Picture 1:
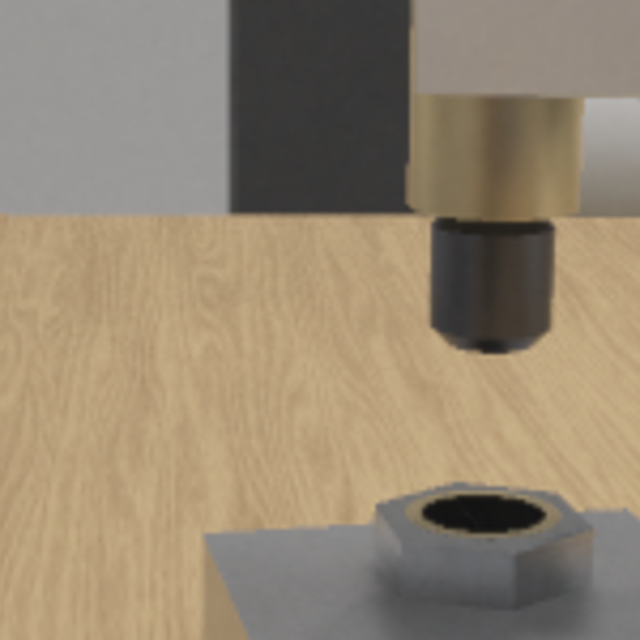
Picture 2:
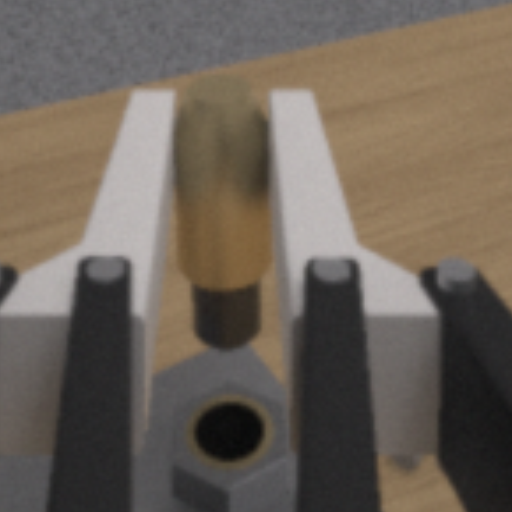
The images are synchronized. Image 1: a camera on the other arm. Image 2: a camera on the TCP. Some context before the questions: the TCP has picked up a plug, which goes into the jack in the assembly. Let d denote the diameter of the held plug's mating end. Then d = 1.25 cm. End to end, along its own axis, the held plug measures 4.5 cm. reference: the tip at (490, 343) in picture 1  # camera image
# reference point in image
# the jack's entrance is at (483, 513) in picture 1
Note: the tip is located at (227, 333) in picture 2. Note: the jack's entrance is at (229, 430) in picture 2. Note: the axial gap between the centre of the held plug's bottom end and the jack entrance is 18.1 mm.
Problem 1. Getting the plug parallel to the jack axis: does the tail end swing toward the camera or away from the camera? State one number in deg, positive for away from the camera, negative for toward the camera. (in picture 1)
0.3

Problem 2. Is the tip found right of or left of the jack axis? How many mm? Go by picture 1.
0.2 mm right
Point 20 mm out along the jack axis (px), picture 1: (489, 324)
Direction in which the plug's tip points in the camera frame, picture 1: [-0.03, 0.96, 0.27]
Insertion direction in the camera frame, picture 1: [-0.03, 0.96, 0.26]
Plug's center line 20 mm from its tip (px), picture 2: (223, 224)
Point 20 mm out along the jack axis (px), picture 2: (226, 322)
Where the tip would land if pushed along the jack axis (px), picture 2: (230, 431)
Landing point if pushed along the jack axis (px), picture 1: (484, 513)
